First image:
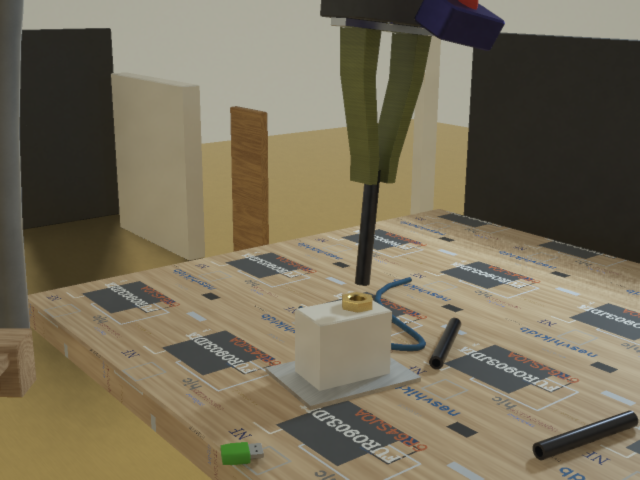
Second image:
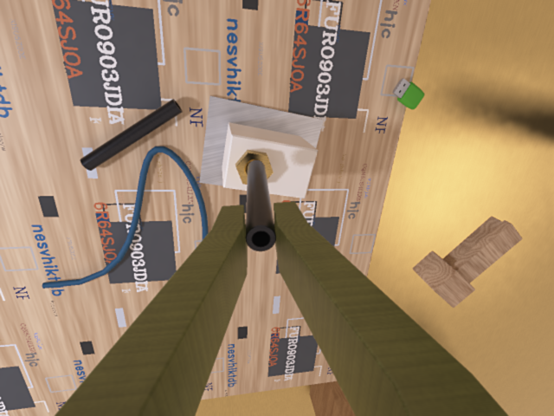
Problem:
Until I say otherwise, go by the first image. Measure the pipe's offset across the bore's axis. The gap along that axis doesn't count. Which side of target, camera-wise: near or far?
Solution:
Near.
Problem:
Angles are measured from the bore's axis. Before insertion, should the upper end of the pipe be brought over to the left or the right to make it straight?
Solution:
left
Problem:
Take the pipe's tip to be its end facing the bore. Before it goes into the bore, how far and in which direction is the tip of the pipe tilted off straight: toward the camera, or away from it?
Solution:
4° toward the camera
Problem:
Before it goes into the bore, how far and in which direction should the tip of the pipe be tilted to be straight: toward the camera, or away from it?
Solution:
4° away from the camera
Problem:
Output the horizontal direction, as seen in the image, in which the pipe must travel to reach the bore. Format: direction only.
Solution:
left
